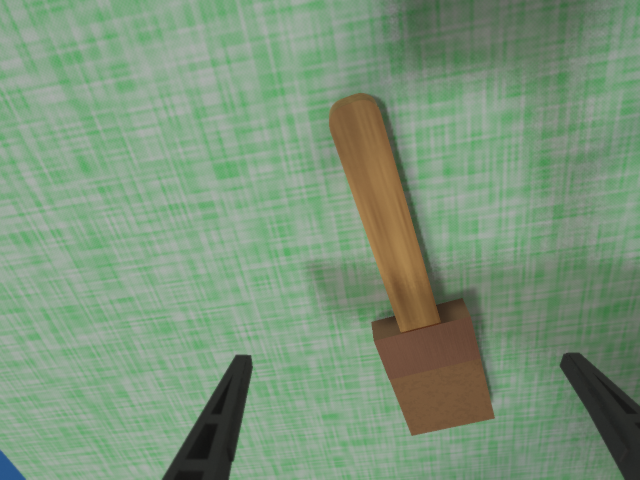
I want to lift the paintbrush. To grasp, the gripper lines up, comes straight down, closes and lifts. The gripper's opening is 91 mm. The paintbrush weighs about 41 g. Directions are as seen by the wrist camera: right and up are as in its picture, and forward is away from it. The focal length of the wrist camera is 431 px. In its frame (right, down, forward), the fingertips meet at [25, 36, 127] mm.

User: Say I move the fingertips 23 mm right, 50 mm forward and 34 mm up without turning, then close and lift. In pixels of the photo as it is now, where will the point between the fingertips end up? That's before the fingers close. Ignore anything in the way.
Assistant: [437, 243]

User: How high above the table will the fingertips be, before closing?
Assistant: 4 mm

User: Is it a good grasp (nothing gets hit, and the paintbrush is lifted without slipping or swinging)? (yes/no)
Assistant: yes

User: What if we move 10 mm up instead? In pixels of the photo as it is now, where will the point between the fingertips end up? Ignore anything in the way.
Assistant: [405, 325]
